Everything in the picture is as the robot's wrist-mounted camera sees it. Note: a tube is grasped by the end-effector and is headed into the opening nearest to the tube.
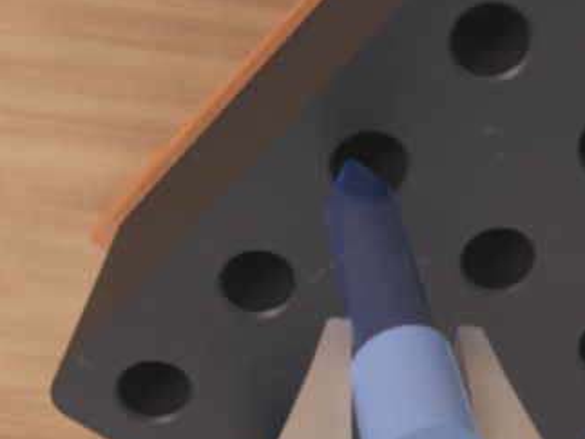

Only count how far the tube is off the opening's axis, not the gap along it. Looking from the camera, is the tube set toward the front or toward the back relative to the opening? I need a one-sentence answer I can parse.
It is set toward the front.

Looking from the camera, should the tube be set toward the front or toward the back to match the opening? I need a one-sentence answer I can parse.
It should be set toward the back.

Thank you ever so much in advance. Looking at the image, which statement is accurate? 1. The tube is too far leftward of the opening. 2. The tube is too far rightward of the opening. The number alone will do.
1

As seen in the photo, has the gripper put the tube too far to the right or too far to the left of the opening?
It has put it too far to the left.

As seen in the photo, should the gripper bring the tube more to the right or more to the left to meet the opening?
It should bring it more to the right.

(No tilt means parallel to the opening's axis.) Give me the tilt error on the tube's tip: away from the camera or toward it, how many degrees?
Toward the camera, 5°

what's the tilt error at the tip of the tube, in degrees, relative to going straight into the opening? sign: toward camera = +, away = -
+5°

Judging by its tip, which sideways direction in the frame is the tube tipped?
Left
